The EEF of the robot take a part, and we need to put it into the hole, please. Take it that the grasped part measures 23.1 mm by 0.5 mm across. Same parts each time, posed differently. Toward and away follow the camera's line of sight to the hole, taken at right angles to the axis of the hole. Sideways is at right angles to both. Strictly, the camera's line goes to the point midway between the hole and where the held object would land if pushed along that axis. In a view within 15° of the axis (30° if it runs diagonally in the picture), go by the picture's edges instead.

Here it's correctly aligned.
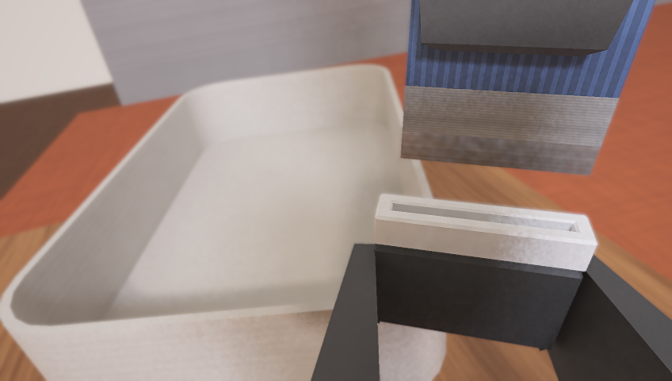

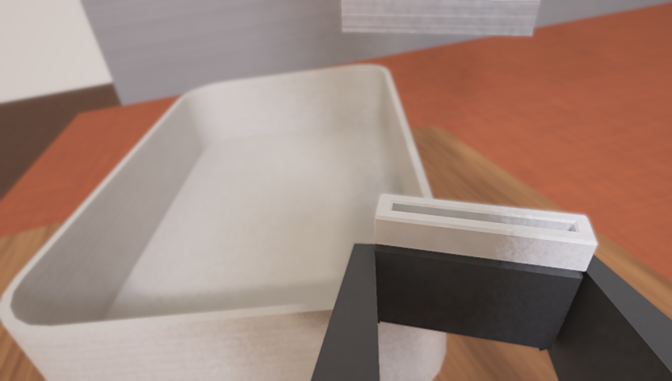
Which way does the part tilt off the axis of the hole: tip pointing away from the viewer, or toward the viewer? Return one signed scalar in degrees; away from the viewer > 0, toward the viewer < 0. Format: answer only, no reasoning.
4

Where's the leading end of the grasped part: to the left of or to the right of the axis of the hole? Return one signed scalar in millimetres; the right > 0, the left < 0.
-9
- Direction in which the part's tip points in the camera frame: [0.04, 0.77, 0.64]

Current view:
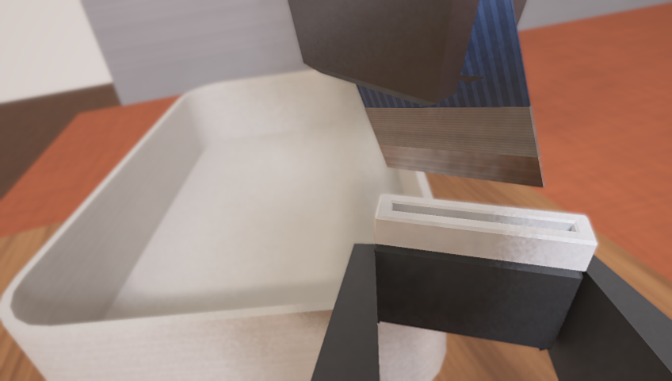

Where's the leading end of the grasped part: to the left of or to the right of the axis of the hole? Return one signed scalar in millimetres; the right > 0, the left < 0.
-4
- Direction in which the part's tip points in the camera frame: [0.38, 0.78, 0.49]
